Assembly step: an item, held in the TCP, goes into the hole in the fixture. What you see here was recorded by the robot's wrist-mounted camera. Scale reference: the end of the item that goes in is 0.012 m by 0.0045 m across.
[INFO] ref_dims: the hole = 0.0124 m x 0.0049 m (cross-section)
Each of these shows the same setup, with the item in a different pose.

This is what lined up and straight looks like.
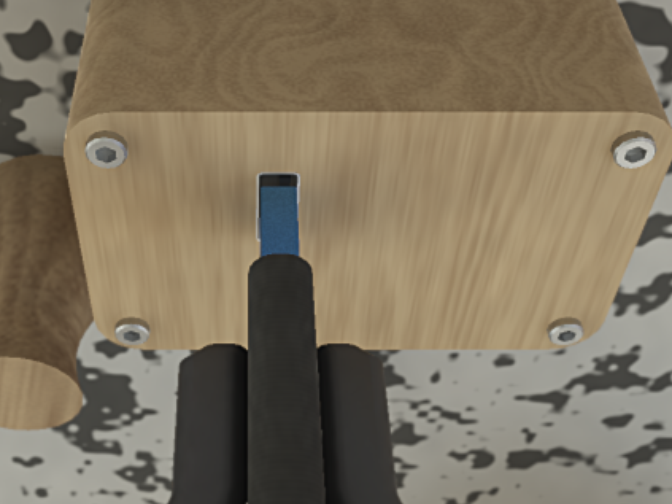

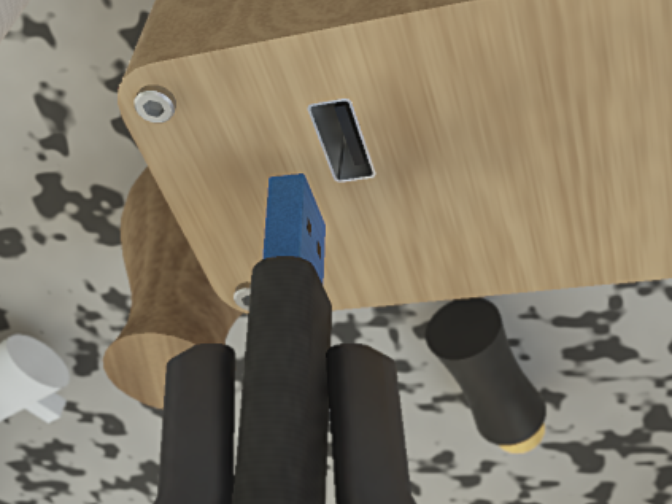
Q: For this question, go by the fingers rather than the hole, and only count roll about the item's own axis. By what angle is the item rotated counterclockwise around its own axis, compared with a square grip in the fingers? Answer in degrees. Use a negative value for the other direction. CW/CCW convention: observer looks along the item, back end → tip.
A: 16
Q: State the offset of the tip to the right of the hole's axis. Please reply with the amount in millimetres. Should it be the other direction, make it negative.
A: -4
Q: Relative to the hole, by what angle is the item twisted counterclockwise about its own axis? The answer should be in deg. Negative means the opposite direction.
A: -5
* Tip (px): (298, 201)
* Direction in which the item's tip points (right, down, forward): [0.07, -0.83, 0.55]
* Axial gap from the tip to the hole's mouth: 5 mm

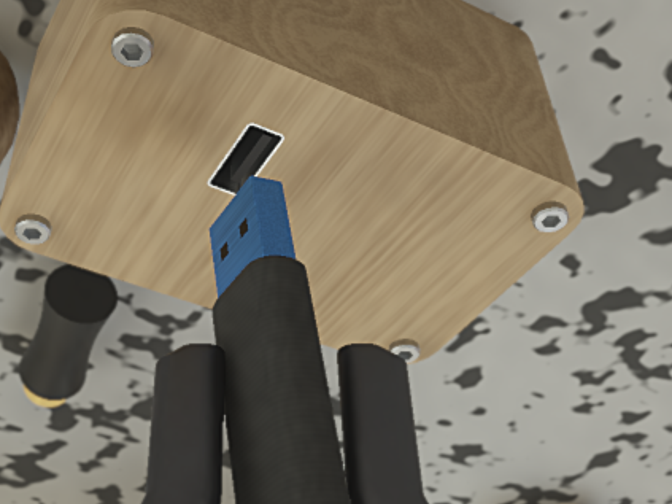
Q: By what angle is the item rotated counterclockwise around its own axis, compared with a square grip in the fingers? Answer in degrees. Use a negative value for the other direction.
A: -27
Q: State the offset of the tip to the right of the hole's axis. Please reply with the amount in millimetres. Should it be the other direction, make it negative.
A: 0
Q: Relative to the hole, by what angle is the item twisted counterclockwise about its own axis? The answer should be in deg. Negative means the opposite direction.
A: 1
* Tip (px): (244, 205)
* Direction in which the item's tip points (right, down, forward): [-0.13, -0.81, 0.57]
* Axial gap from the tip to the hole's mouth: 10 mm

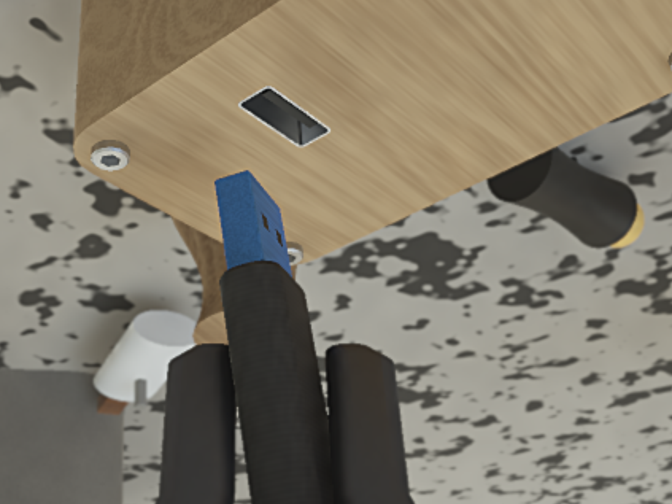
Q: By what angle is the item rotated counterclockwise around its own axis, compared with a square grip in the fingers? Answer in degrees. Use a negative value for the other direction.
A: 20
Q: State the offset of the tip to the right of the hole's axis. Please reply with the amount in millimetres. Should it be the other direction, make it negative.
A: -5
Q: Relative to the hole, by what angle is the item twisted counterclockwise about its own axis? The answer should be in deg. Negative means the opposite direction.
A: -21
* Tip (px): (248, 193)
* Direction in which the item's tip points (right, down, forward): [-0.15, -0.88, 0.45]
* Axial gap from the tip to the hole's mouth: 10 mm

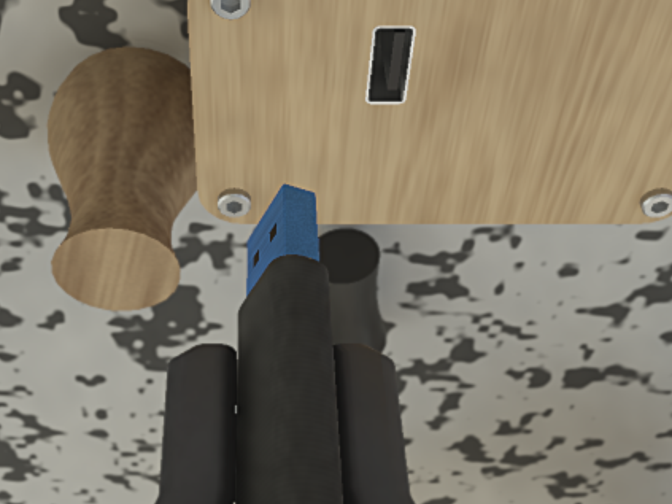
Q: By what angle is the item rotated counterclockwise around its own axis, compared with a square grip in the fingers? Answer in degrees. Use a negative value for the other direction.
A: -23
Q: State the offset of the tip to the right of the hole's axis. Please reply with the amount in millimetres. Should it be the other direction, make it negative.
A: -16
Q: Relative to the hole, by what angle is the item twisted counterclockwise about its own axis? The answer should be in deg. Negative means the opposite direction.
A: -23
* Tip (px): (280, 216)
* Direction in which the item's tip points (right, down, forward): [0.00, -0.73, 0.68]
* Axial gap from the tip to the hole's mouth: 18 mm

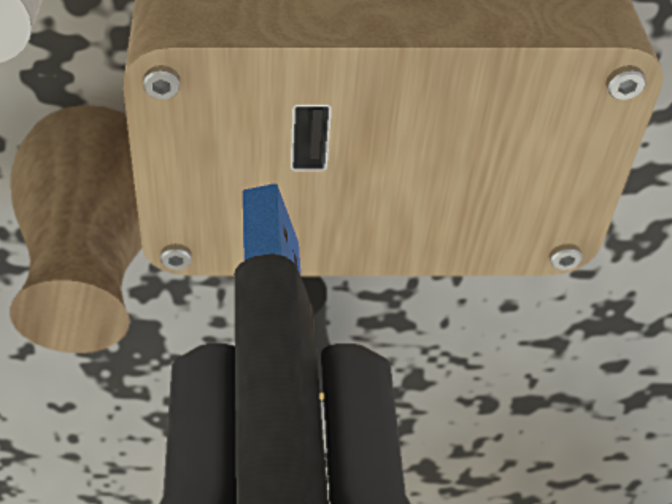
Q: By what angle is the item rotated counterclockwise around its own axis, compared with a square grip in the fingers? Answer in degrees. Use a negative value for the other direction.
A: 15
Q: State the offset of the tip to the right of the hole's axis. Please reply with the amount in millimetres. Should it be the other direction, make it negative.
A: -6
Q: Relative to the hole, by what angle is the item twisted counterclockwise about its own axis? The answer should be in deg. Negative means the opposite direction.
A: 15
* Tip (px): (271, 216)
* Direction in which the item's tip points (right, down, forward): [-0.02, -0.73, 0.68]
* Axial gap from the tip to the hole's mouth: 20 mm

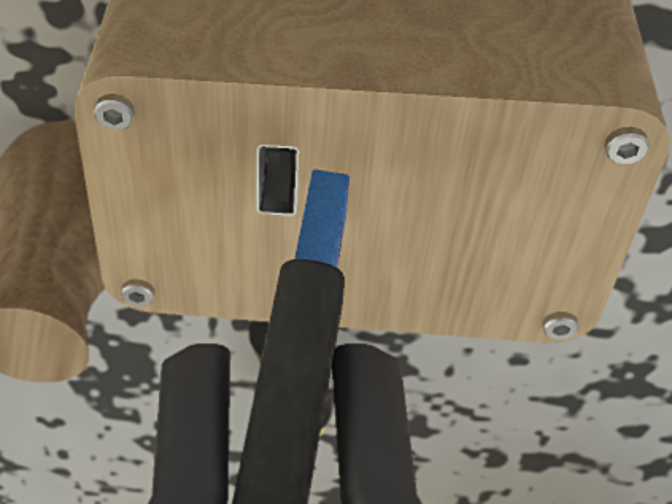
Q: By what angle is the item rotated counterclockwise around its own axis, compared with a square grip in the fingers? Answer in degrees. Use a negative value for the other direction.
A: 3
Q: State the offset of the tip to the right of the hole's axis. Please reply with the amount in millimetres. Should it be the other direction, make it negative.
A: 7
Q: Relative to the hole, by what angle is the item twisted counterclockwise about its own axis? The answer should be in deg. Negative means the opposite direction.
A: 0
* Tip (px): (330, 194)
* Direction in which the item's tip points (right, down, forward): [0.20, -0.88, 0.43]
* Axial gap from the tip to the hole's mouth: 8 mm

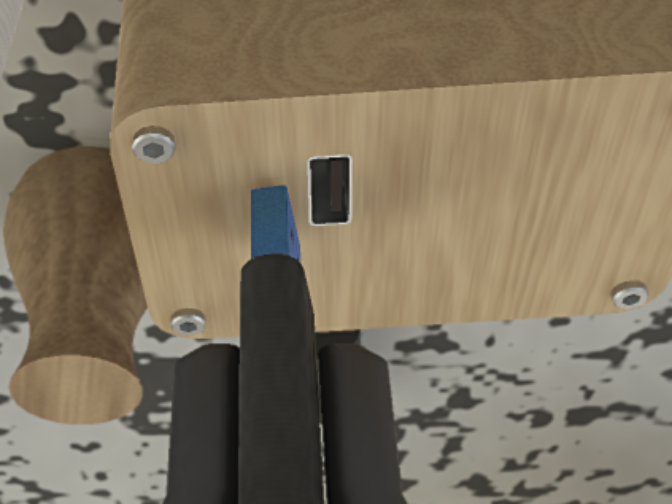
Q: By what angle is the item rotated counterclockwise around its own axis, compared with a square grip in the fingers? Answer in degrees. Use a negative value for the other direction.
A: 11
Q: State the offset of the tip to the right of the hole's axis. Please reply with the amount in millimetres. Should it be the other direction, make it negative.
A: -7
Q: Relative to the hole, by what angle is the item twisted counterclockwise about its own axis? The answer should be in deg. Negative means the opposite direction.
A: 7
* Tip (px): (276, 218)
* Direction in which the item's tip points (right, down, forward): [0.00, -0.72, 0.69]
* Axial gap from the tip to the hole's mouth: 1 mm
